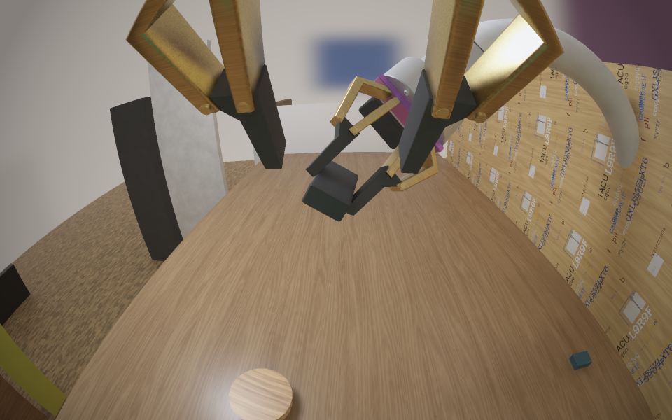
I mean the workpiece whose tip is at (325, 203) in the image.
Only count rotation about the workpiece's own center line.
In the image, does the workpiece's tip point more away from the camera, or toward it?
toward

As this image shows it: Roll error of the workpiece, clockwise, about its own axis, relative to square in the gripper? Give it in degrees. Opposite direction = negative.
-19
